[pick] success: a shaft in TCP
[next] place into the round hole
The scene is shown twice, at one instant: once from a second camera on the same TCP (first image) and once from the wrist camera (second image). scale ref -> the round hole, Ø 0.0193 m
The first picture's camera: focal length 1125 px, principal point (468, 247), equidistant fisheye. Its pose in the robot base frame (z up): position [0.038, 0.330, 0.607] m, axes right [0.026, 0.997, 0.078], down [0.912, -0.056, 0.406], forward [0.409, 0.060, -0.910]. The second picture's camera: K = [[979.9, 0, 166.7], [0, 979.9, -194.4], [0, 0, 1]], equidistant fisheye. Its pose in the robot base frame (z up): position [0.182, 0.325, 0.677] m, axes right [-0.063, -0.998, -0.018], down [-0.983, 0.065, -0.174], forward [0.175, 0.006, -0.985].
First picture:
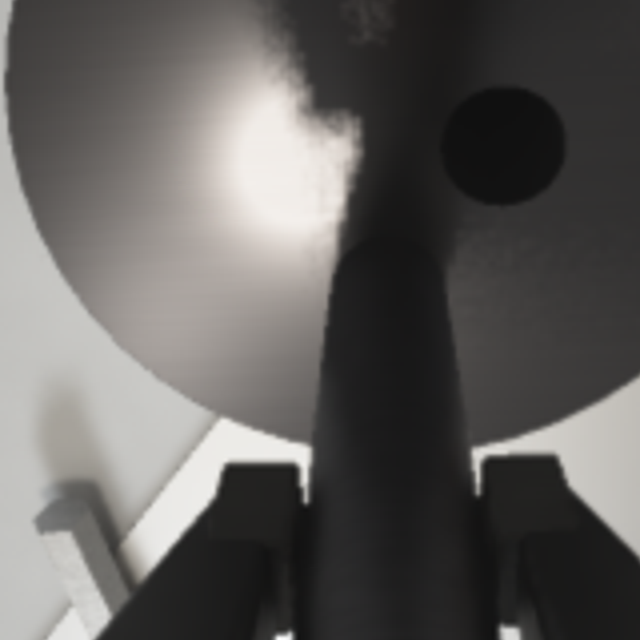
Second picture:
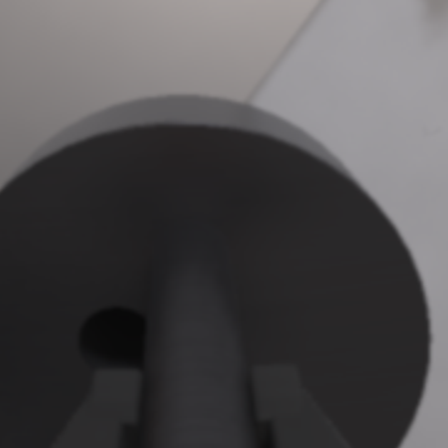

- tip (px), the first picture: (387, 291)
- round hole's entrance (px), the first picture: (504, 147)
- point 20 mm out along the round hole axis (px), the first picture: (519, 195)
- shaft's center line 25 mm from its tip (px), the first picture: (389, 355)
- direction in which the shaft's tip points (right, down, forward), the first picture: [-0.07, -0.31, 0.95]
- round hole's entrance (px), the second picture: (117, 342)
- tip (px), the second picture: (190, 254)
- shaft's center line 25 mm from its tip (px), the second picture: (192, 297)
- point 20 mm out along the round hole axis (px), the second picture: (111, 373)
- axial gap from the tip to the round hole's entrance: 1.1 mm
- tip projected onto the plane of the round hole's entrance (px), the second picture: (190, 252)
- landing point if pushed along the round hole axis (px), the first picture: (387, 288)

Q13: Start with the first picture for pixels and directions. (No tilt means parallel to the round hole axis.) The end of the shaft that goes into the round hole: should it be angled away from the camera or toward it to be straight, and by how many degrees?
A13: Toward the camera, 5.9°

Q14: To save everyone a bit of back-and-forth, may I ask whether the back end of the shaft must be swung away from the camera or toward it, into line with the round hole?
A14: Away

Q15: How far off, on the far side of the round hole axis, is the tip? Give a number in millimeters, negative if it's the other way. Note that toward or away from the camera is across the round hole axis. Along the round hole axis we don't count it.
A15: 20.4

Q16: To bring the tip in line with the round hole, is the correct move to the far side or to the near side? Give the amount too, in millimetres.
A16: 20.4 mm to the near side

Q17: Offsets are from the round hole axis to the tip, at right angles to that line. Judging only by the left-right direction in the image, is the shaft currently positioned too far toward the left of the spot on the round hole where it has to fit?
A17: Yes
